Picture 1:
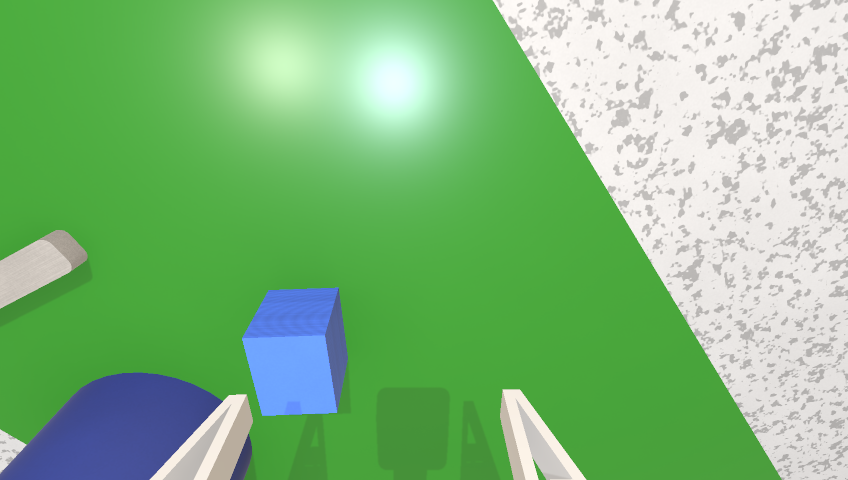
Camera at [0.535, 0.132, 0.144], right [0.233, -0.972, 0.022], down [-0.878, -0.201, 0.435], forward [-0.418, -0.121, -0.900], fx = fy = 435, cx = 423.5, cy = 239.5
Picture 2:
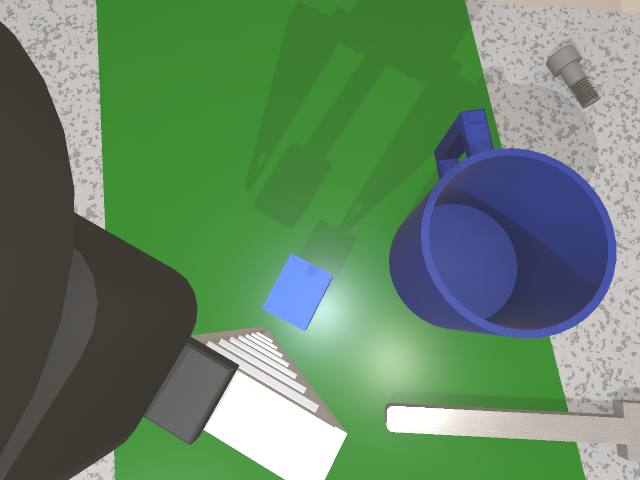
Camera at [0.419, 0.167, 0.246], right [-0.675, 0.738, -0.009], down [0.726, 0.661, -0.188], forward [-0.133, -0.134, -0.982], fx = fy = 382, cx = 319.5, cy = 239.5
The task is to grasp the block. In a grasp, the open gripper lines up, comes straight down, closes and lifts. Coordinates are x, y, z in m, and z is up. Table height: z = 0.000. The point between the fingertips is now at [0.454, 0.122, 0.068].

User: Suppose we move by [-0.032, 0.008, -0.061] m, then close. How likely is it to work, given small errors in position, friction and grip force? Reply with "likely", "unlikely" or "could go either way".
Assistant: could go either way

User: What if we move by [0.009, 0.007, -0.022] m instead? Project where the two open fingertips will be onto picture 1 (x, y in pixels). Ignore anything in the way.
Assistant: [253, 317] and [472, 313]

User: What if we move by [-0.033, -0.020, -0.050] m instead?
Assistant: [343, 375] and [500, 372]
